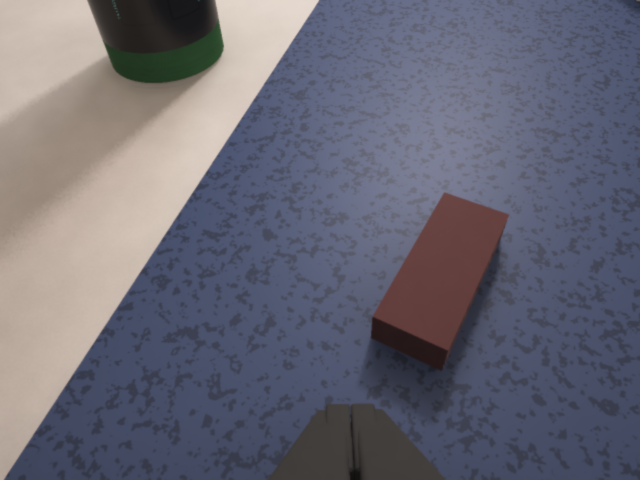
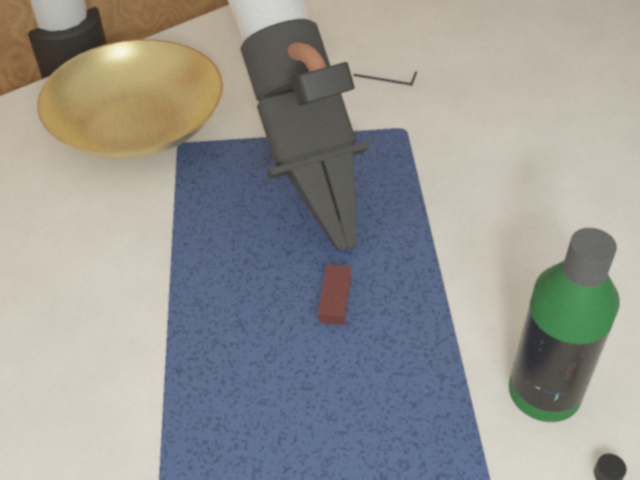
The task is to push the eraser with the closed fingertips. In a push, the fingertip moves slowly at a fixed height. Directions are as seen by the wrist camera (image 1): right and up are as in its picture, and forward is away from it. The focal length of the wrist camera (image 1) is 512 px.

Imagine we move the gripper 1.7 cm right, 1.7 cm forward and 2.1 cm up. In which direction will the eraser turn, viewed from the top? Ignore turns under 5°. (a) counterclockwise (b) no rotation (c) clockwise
b

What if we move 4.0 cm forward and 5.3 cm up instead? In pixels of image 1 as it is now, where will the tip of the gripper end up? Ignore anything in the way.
(343, 217)

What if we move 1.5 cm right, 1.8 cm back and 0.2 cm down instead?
(426, 458)

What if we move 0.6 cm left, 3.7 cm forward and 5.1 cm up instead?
(325, 223)
